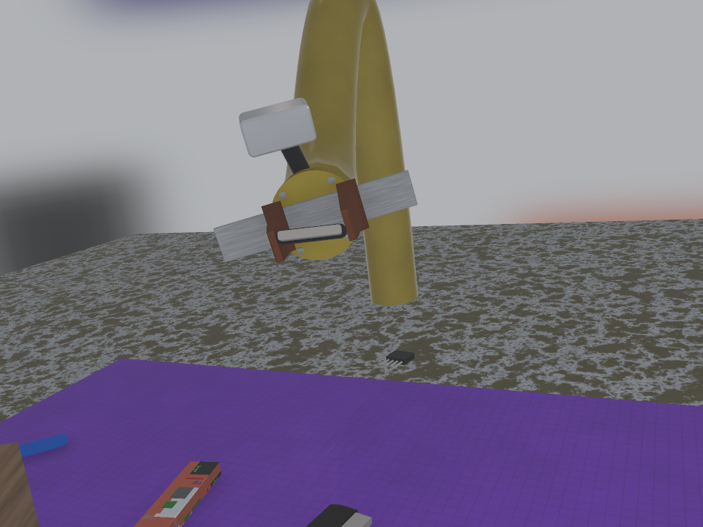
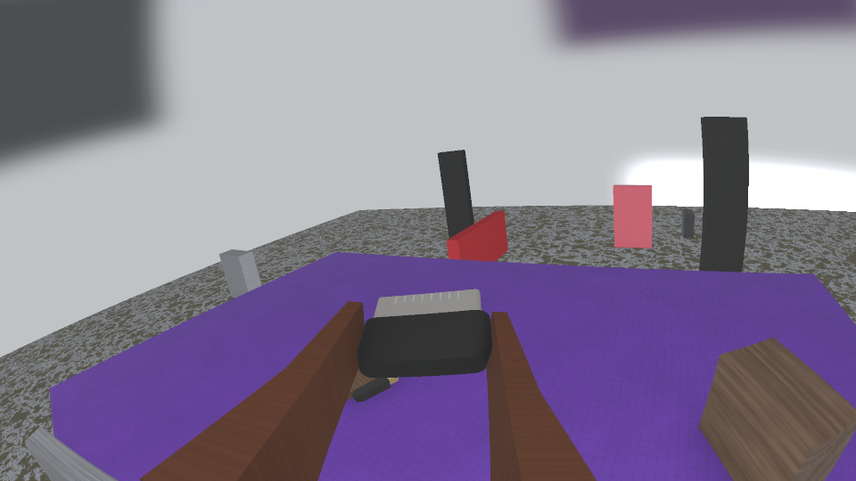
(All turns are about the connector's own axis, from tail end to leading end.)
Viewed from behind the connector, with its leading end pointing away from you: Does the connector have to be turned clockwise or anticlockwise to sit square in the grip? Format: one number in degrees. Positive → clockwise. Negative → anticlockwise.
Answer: 9.9
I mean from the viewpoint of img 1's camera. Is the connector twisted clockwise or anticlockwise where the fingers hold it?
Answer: clockwise
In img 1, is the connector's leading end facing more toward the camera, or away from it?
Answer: toward
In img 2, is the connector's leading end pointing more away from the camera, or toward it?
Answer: away
